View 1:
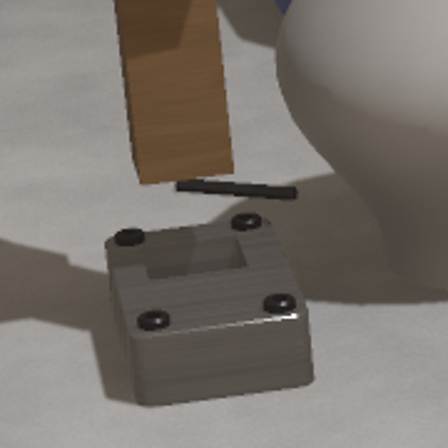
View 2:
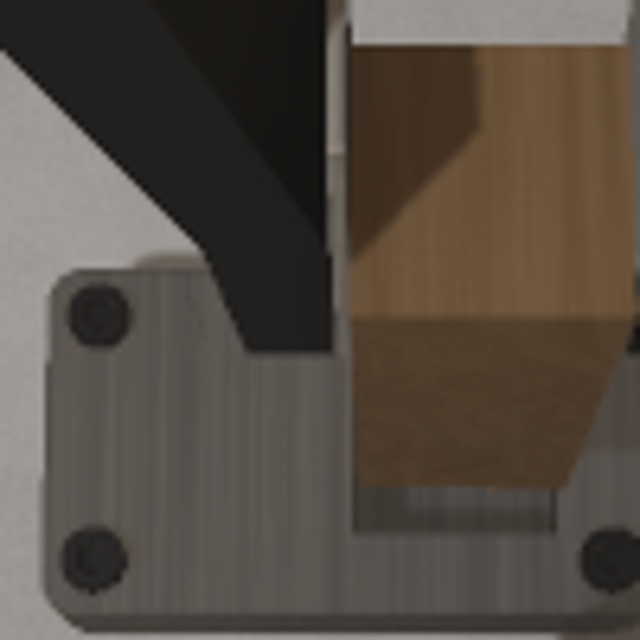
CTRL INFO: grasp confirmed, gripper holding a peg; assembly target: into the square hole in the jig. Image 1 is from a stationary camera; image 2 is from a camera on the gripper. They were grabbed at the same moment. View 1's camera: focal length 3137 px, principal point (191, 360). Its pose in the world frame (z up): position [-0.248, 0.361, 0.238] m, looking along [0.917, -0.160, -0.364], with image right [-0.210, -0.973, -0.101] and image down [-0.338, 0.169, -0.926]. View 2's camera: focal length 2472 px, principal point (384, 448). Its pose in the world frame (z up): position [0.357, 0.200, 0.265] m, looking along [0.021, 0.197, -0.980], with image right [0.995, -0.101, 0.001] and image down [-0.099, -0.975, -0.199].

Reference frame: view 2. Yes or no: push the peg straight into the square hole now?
Yes. It's lined up and straight, so guide it straight in.
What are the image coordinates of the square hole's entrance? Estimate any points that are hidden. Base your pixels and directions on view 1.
(193, 257)
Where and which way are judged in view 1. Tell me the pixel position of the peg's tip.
(182, 165)
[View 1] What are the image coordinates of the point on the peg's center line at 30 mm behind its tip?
(167, 27)
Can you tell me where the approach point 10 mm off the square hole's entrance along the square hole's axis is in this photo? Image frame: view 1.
(188, 213)
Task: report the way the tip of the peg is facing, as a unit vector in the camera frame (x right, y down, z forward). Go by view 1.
[0.10, 0.93, 0.36]
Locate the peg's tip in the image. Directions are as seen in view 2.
(461, 386)
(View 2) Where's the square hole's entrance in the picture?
(454, 432)
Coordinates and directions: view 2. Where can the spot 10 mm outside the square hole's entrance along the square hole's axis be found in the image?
(457, 411)
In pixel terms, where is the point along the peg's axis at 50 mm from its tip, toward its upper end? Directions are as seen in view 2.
(483, 236)
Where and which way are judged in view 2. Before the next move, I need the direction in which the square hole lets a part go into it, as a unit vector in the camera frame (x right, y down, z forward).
[0.00, 0.20, 0.98]
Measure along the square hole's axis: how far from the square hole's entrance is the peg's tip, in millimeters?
20.5 mm
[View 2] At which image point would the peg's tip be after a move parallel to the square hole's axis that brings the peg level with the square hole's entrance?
(454, 430)
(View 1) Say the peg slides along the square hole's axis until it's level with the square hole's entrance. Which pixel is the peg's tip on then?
(192, 257)
